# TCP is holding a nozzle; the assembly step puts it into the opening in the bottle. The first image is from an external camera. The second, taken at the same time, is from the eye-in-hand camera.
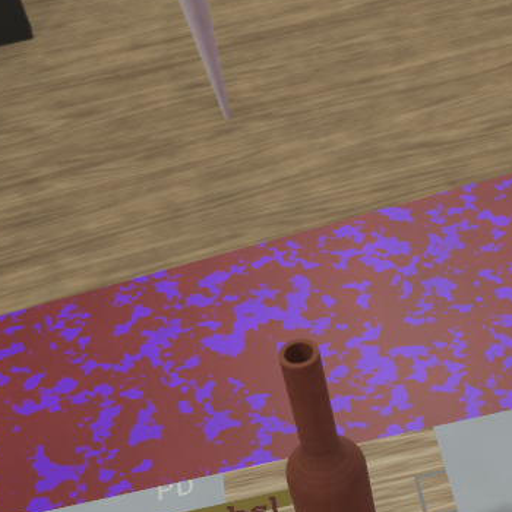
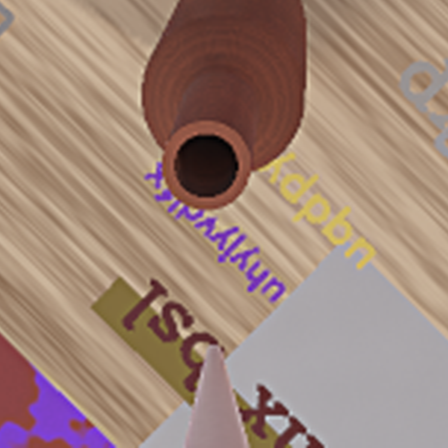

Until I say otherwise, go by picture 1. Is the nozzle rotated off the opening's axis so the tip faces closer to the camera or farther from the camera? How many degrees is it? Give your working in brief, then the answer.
If it were straight, the nozzle would be seen about 58° from end-on
It's seen about 56° from end-on
Its back end leans 58 - 56 = 2° closer to the camera, so its tip points farther from the camera
Answer: farther, 2°

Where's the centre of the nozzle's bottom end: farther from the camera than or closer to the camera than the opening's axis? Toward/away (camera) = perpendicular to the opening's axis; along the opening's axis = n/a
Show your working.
Picture 1: tip at (227, 116), opening at (298, 353)
Picture 2: tip at (214, 351), opening at (206, 165)
Let g be the gap along the axis, d the offset away from picture 1's camera, and s the offset to the right in picture 1
s ≈ -3.6 mm
In picture 1 it looks 59.2 mm out along the axis: 0.72 g + 0.7 d + 0.01 s = 59.2
In picture 2 it looks 16.6 mm out along the axis: 0.21 g + 0.86 d - 0.47 s = 16.6
Solving: g = 85.8 mm, d = -3.6 mm
Answer: closer

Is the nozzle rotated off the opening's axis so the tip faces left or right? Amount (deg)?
right, 2°
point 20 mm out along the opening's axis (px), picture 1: (287, 304)
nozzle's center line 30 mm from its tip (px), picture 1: (194, 3)
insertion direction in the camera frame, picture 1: [0.05, 0.68, 0.73]
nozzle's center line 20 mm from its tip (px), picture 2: (215, 422)
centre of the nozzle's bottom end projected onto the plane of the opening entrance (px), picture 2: (243, 163)
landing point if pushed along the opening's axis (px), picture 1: (289, 364)

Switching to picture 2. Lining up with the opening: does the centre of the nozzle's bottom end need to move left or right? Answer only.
left

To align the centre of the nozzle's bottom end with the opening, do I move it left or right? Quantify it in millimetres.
left, 5.1 mm
